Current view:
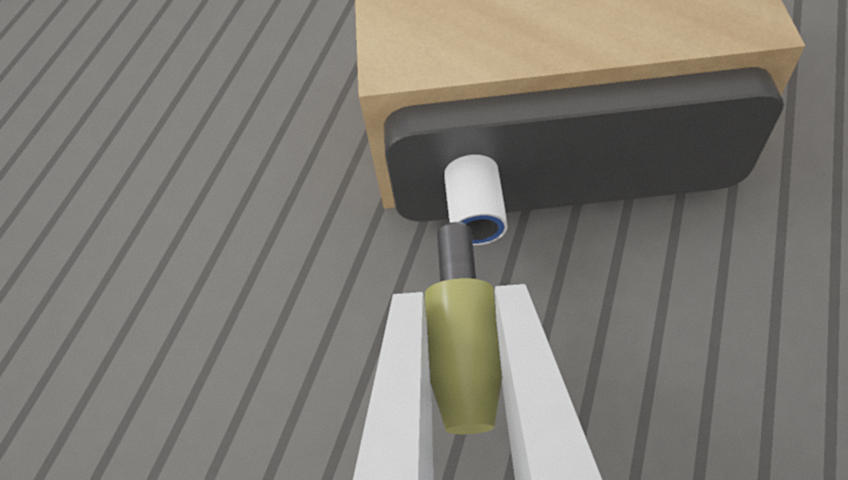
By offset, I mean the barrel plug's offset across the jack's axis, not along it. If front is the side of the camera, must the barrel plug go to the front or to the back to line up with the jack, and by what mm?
To the back, 4.7 mm.

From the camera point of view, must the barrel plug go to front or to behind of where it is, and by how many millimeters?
To behind, 4.7 mm

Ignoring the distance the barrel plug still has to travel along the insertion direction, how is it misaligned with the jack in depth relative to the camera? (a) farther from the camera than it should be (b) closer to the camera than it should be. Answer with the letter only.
b

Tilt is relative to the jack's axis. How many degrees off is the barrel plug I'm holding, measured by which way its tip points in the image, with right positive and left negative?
2°

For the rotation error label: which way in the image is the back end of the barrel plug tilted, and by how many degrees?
Left, 2°

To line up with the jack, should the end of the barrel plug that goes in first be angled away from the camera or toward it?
away

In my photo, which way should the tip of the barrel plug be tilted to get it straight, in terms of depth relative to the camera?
Away from the camera

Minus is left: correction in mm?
4.0 mm

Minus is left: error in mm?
-4.0 mm

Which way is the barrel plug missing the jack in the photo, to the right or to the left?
It's missing it to the left.
